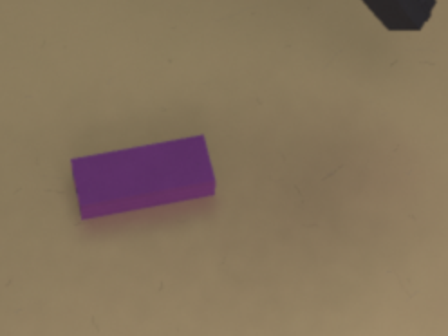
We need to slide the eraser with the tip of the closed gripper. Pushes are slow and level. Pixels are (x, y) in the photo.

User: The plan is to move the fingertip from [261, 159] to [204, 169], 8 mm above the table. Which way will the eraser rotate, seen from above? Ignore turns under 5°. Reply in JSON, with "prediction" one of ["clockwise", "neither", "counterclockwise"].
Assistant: {"prediction": "neither"}
